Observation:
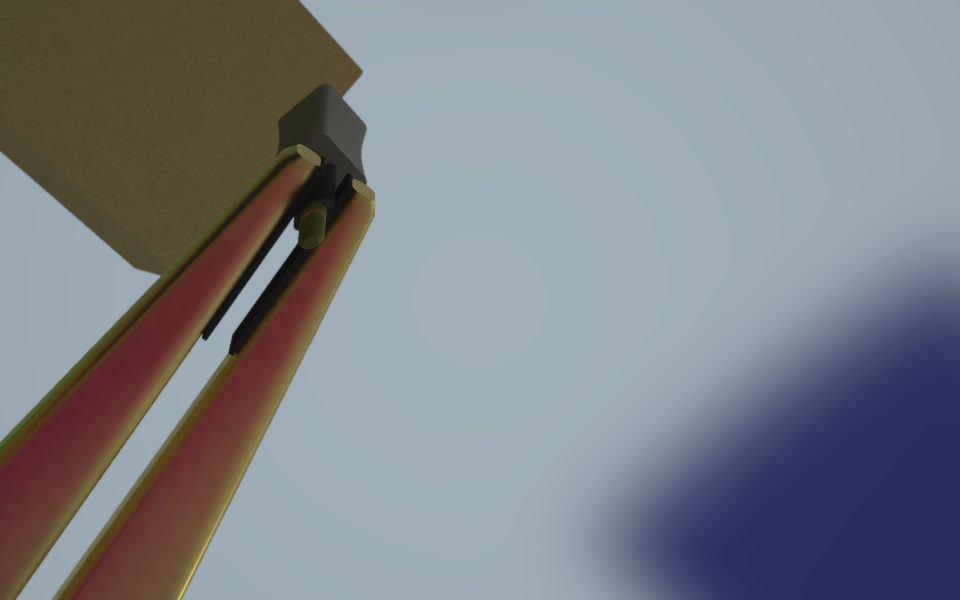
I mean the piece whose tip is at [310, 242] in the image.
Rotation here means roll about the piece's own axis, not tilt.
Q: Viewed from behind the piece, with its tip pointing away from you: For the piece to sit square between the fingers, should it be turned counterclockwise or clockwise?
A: clockwise
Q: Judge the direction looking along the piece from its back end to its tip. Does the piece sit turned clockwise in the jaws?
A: no
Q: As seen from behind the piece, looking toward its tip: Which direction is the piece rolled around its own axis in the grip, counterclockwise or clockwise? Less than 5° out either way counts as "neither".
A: counterclockwise
